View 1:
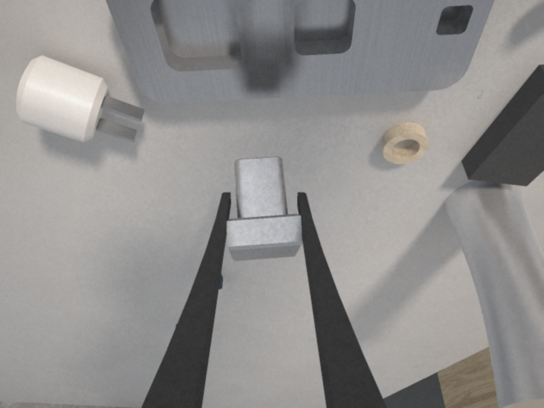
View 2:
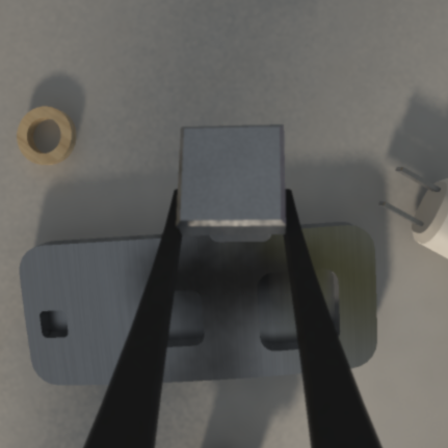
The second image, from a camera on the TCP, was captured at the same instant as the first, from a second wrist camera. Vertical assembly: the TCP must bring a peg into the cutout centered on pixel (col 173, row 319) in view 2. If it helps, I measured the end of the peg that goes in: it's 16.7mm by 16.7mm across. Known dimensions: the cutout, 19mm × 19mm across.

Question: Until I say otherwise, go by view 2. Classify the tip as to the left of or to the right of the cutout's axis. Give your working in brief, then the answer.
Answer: Tip at (240, 211), cutout at (173, 319)
Gap along the axis ≈ 26.6 mm
Pushed straight in, it lands at (238, 205)
Its miss has a component of 65.6 px to the right
Scale that way ≈ 3.13 px/mm
Offset = 65.6 / 3.13 = 21.0 mm
So: Right
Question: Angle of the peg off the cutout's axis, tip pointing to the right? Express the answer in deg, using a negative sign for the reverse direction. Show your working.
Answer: Tip at (240, 211)
30 mm back along its center line: (231, 174)
If it were straight, that would be at (244, 221)
The difference has a component of 12.7 px to the left
At about 4.61 px/mm, that's 12.7 / 4.61 = 2.8 mm
Its back end leans asin(2.8 / 30) = 5° that way, so its tip points to the right
So: +5
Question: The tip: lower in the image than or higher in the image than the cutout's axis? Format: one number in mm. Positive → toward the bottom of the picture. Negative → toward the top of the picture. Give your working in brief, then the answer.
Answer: Tip at (240, 211), cutout at (173, 319)
Gap along the axis ≈ 26.6 mm
Pushed straight in, it lands at (238, 205)
Its miss has a component of 114.0 px toward the top of the picture
Scale that way ≈ 3.08 px/mm
Offset = 114.0 / 3.08 = 37.0 mm
So: -37.0
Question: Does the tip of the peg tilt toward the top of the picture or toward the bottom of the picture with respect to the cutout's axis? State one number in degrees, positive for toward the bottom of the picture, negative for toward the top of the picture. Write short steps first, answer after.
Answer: Tip at (240, 211)
30 mm back along its center line: (231, 174)
If it were straight, that would be at (244, 221)
The difference has a component of 46.8 px toward the top of the picture
At about 4.59 px/mm, that's 46.8 / 4.59 = 10.2 mm
Its back end leans asin(10.2 / 30) = 20° that way, so its tip points toward the bottom of the picture
So: +20
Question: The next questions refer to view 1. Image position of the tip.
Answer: (258, 166)
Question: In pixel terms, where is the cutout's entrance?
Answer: (323, 28)
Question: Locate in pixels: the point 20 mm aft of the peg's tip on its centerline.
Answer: (262, 220)
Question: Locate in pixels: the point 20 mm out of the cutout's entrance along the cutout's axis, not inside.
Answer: (328, 65)
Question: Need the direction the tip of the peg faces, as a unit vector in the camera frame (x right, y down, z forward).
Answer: [-0.08, -0.95, 0.29]
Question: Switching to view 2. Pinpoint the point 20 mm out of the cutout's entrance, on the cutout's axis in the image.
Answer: (167, 336)
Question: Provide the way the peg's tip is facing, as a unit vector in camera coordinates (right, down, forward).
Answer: [0.08, 0.28, 0.96]
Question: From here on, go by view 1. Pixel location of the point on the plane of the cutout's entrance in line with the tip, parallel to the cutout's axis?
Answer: (259, 116)
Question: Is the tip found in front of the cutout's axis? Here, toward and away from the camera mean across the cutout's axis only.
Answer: No
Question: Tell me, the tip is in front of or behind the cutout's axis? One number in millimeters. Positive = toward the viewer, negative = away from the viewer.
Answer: -35.2
